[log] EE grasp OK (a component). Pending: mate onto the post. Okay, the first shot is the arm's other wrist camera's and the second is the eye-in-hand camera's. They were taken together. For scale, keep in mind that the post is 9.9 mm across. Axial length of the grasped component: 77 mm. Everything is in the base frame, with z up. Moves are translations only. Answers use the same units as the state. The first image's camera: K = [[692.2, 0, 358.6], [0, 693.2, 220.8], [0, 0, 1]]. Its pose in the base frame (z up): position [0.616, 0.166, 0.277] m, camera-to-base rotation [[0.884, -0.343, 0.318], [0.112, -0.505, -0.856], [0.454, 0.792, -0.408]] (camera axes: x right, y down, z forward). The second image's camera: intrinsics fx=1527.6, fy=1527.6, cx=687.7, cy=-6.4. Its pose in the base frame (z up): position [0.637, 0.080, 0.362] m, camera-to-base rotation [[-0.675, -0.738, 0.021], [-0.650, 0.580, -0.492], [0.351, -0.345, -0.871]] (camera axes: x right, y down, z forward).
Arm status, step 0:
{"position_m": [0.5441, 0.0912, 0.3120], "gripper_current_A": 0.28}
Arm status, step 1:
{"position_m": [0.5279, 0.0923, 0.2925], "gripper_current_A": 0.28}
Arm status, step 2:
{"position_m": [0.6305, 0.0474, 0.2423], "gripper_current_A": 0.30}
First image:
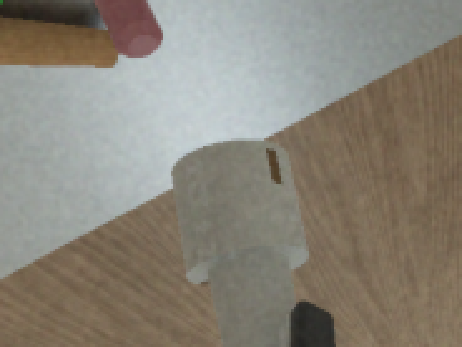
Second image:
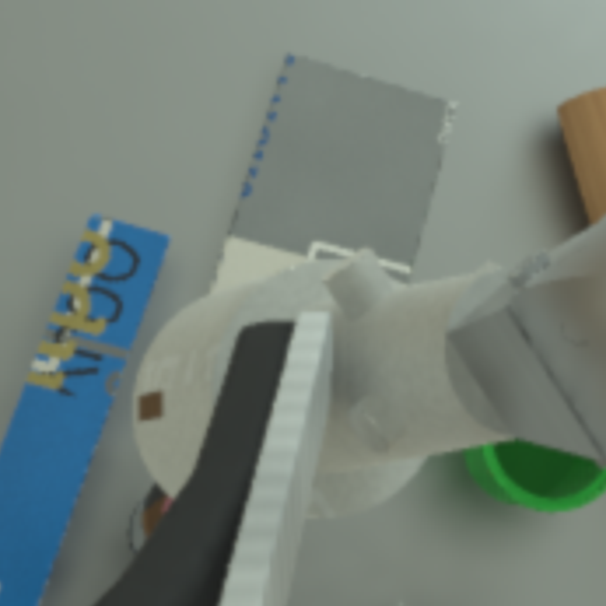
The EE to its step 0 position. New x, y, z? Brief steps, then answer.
Now at [0.6305, 0.0474, 0.2423]
Move by [-0.0864, 0.0438, 0.0697]
x: 0.6305 - 0.0864 = 0.5441
y: 0.0474 + 0.0438 = 0.0912
z: 0.2423 + 0.0697 = 0.3120
Answer: [0.5441, 0.0912, 0.3120]
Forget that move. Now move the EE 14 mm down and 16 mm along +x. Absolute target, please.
[0.6465, 0.0474, 0.2283]
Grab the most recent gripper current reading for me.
0.30 A
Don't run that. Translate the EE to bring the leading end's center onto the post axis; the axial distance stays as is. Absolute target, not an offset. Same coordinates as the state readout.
[0.6249, 0.0492, 0.2423]
